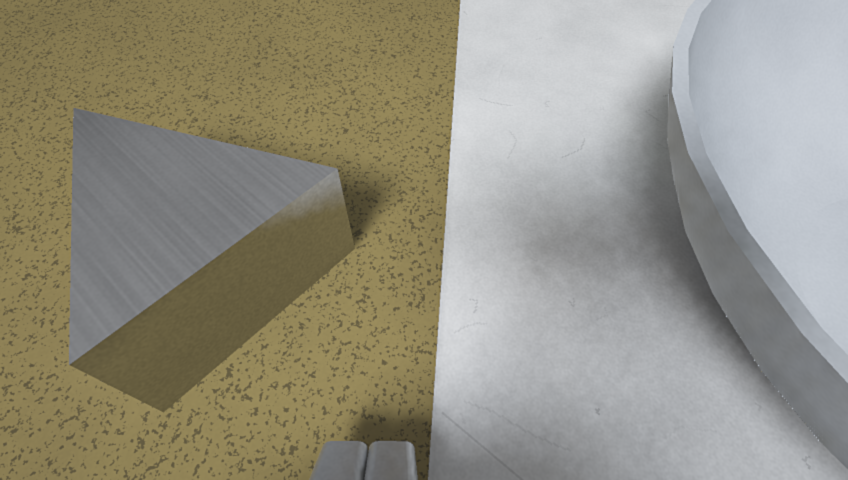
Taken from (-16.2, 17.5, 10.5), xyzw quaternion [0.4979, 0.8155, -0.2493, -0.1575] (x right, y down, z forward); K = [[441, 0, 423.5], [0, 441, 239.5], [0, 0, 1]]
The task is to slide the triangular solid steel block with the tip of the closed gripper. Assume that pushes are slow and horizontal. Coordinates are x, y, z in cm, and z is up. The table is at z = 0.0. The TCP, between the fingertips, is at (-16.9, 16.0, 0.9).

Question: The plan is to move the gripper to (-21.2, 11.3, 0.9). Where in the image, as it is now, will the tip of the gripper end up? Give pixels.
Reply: (303, 217)

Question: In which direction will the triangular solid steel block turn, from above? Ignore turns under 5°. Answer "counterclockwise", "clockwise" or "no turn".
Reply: counterclockwise

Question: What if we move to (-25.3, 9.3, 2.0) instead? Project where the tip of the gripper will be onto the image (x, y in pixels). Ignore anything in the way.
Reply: (320, 78)

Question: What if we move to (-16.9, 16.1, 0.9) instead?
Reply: (374, 464)

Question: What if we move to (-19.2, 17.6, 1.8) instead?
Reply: (496, 377)

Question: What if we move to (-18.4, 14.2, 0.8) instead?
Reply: (337, 354)
